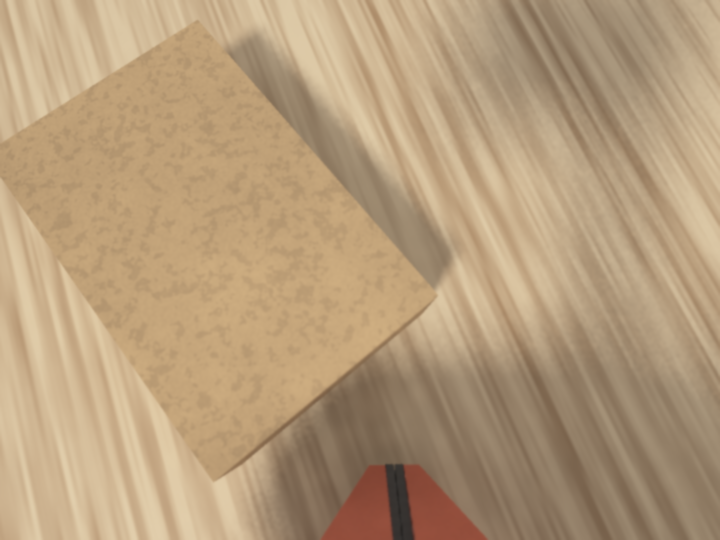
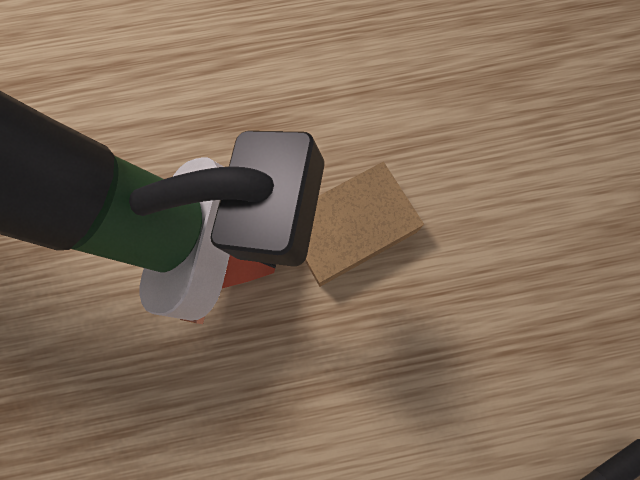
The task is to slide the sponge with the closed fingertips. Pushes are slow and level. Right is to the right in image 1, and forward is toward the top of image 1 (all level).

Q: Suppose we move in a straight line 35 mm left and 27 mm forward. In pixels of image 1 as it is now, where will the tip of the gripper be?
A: (251, 374)

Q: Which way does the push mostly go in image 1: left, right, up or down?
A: left

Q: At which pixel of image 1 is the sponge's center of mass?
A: (219, 240)

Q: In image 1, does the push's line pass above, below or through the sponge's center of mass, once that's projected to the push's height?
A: Below it

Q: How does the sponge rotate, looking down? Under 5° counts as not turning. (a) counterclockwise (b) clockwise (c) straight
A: b
